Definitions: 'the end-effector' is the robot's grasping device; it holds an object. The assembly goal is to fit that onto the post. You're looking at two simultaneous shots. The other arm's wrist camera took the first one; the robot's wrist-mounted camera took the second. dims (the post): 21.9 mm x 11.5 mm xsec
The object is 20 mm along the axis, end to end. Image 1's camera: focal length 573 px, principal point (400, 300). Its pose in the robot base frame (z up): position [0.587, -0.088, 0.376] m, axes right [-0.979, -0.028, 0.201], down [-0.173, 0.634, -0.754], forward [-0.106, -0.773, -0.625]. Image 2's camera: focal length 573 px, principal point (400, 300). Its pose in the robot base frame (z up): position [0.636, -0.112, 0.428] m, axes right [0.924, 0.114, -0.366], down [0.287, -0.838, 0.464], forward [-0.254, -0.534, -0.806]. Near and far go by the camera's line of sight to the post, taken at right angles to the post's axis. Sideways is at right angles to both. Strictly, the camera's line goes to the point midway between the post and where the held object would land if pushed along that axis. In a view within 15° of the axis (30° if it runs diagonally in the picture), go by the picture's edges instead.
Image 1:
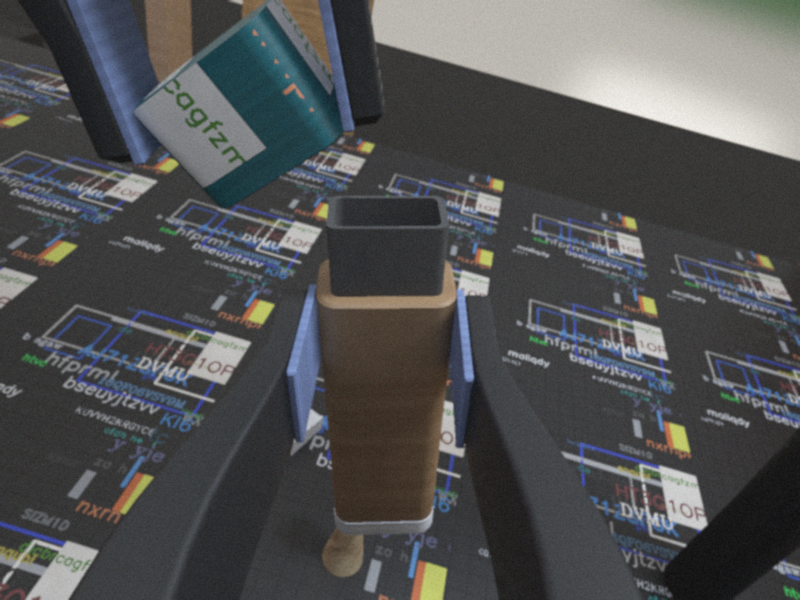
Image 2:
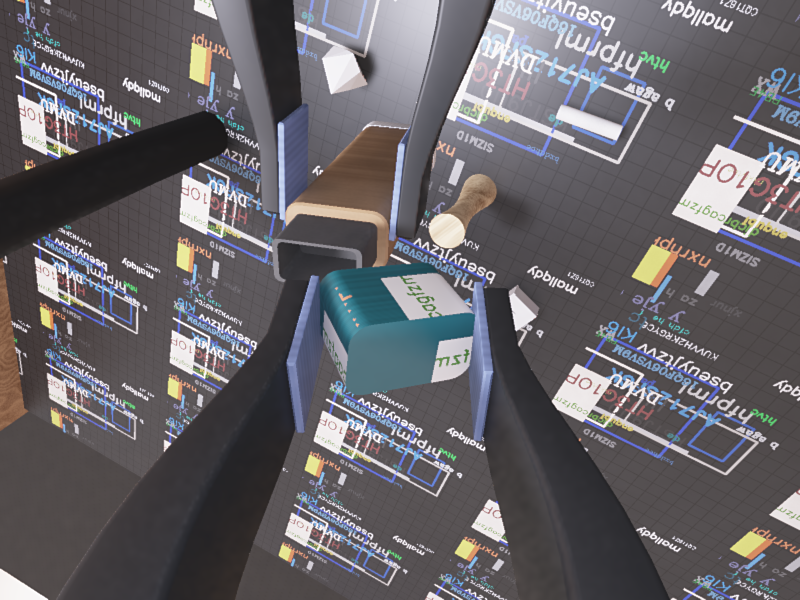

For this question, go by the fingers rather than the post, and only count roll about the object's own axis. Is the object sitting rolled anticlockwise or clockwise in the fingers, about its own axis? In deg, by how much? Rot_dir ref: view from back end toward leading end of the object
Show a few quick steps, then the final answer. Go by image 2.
Across its leading end, its midline runs from (317, 305) to (433, 291)
Square in the fingers, that would run from (317, 311) to (433, 286)
So it's rolled about 6° clockwise
So: Clockwise, 6°

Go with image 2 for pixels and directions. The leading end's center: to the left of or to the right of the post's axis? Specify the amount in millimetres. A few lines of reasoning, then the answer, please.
Leading end at (377, 298), post at (316, 265)
Gap along the axis ≈ 10.8 mm
Pushed straight on, it lands at (388, 274)
Its miss has a component of 66.3 px to the right
Scale that way ≈ 4.29 px/mm
Offset = 66.3 / 4.29 = 15.5 mm
So: Right, 15.5 mm

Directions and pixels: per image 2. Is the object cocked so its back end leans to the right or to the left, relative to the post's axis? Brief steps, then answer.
Leading end at (377, 298)
10 mm back along its center line: (394, 324)
If it were straight, that would be at (366, 323)
The difference has a component of 25.5 px to the right
At about 4.93 px/mm, that's 25.5 / 4.93 = 5.2 mm
Its back end leans asin(5.2 / 10) = 31° that way, so its leading end points to the left
So: Right

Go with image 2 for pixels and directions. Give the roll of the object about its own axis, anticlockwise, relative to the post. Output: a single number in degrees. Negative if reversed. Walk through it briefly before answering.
Across its leading end, its midline runs from (317, 305) to (433, 291)
Matched to the post, that would run from (317, 309) to (433, 287)
So it's rolled about 5° clockwise
So: -5

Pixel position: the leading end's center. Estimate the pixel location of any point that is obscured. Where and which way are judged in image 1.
(286, 156)

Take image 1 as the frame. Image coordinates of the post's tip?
(387, 211)

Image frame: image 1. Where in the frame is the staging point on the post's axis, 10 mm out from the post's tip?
(388, 161)

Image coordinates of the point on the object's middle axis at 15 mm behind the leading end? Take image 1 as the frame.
(225, 81)

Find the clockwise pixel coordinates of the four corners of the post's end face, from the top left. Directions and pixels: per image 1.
(329, 195), (443, 196), (450, 228), (325, 228)

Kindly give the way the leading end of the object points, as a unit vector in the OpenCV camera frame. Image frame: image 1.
[0.54, 0.66, 0.52]

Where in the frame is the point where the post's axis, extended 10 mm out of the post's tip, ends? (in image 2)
(302, 286)

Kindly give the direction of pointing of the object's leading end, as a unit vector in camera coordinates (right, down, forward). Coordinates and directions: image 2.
[-0.38, -0.53, 0.76]

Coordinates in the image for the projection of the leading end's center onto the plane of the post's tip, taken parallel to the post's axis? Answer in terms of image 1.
(292, 212)
